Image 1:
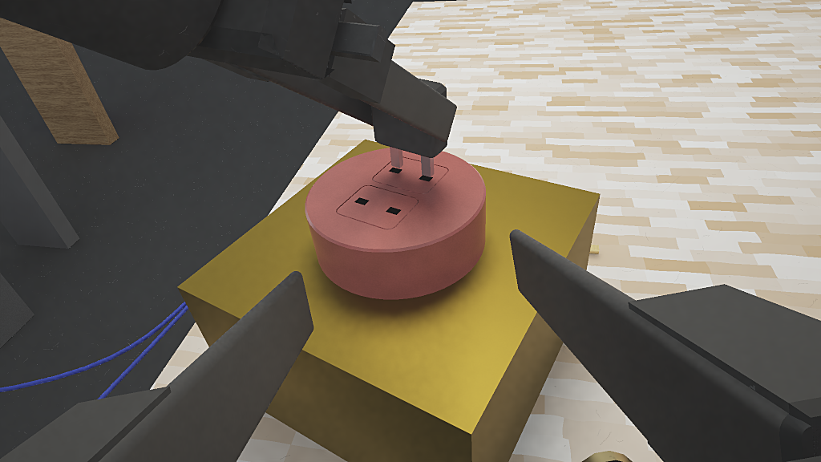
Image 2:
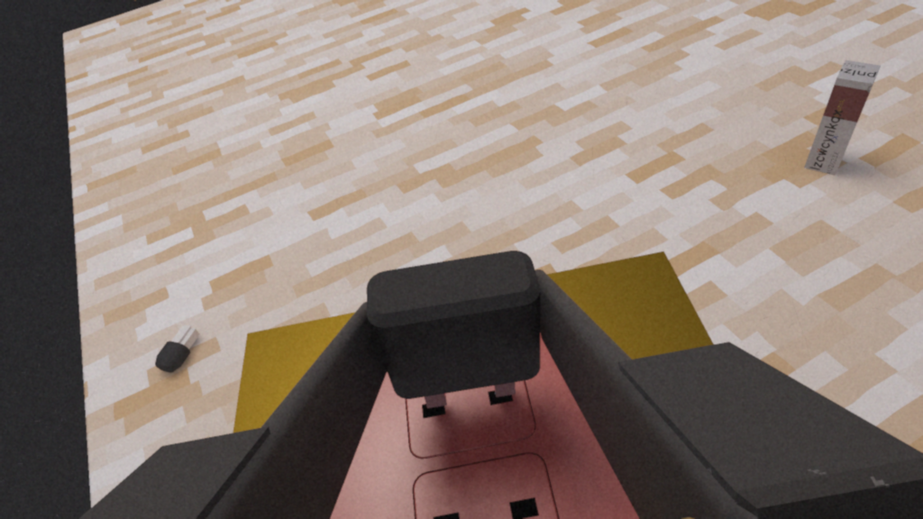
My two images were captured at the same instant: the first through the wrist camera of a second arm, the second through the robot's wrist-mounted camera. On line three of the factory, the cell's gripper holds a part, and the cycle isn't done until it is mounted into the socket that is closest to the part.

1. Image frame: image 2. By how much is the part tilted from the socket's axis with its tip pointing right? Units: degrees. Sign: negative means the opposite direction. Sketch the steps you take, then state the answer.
Tip at x=470, y=396
50 mm back along its center line: x=453, y=298
If it were straight, that would be at x=446, y=297
The difference has a component of 6.7 px right
At about 3.89 px/mm, that's 6.7 / 3.89 = 1.7 mm
Its back end leans asin(1.7 / 50) = 2° that way, so its tip points left
Answer: -2

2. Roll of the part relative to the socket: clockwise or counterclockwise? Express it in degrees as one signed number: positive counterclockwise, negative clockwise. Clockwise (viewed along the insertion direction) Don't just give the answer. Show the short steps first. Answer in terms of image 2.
Across its tip, its midline runs from x=427, y=403 to x=514, y=389
Matched to the socket, that would run from x=427, y=404 to x=514, y=388
So it's rolled about 1° clockwise
Answer: -1

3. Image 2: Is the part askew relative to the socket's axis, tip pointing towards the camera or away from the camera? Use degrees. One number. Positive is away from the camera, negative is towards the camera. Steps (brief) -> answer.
If it were straight, the part would be seen about 31° from end-on
It's seen about 30° from end-on
Its back end leans 31 - 30 = 1° towards the camera, so its tip points away from the camera
Answer: +1
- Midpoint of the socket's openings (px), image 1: x=410, y=174
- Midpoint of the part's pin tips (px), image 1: x=412, y=170
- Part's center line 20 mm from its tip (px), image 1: x=410, y=141
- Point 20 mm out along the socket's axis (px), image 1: x=407, y=145
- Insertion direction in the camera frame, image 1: [0.09, 0.78, 0.62]
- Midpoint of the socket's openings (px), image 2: x=467, y=402
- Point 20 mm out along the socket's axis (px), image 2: x=458, y=369
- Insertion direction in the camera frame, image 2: [0.14, 0.67, 0.73]
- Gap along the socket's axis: 3.2 mm
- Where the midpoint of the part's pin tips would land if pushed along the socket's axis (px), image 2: x=472, y=401
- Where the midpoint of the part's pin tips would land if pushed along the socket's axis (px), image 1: x=412, y=174
